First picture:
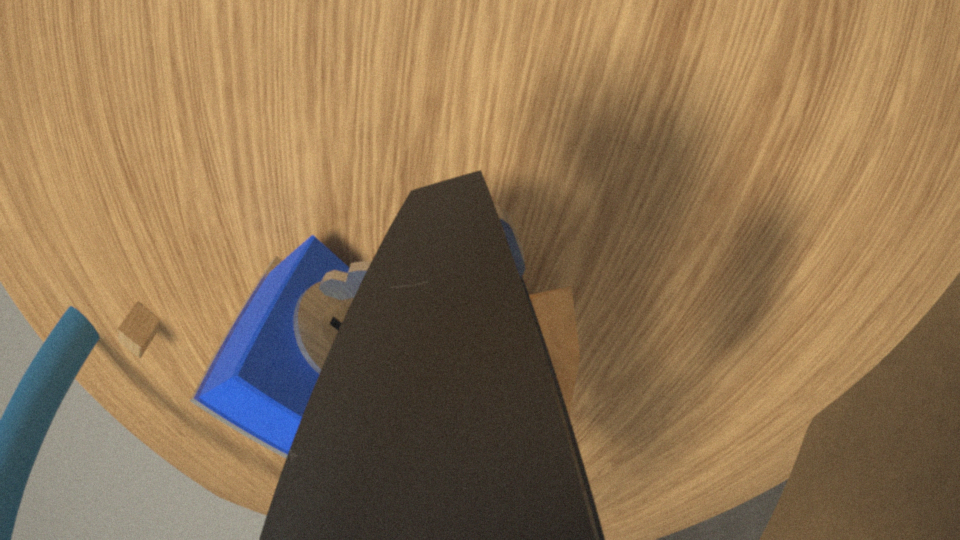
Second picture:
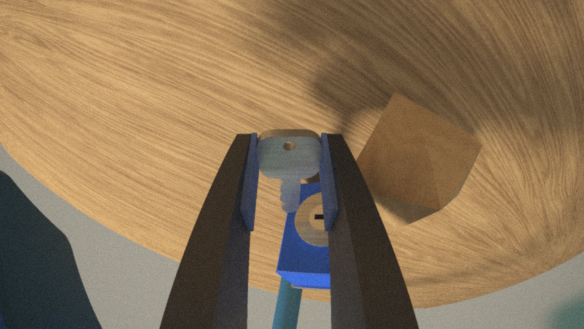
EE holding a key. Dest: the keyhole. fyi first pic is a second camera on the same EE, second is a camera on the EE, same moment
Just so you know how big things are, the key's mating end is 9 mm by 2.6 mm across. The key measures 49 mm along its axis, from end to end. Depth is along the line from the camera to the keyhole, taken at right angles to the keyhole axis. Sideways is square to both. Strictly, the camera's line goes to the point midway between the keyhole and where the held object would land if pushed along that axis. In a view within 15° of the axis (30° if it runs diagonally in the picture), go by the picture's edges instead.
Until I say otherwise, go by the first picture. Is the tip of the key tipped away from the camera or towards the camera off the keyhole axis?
Towards

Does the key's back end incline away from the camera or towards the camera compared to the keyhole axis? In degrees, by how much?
9° away

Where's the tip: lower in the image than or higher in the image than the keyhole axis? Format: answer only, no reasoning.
Higher

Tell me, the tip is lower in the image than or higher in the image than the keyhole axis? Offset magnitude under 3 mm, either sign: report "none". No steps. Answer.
Higher

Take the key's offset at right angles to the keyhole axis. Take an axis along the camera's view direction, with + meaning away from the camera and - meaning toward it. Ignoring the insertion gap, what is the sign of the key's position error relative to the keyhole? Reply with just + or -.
-

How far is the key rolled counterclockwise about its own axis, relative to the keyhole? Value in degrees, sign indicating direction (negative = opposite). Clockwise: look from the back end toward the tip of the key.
9

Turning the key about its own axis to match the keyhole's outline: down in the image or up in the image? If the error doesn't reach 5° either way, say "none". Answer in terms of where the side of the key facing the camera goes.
Up
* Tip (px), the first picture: (323, 287)
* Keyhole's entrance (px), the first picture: (343, 329)
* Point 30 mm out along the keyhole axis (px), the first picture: (419, 289)
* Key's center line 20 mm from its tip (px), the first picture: (391, 271)
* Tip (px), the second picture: (289, 210)
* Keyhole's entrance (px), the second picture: (323, 216)
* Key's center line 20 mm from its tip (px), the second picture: (289, 186)
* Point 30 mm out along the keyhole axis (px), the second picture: (310, 182)
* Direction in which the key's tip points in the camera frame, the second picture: [0.00, 0.65, 0.76]
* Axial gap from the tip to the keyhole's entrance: 10.5 mm
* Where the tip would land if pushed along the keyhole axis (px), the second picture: (295, 220)
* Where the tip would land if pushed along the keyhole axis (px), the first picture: (301, 302)

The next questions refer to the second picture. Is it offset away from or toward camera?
Away

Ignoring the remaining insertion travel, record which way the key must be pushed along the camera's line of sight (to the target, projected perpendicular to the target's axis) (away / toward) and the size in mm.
Toward, 5.9 mm
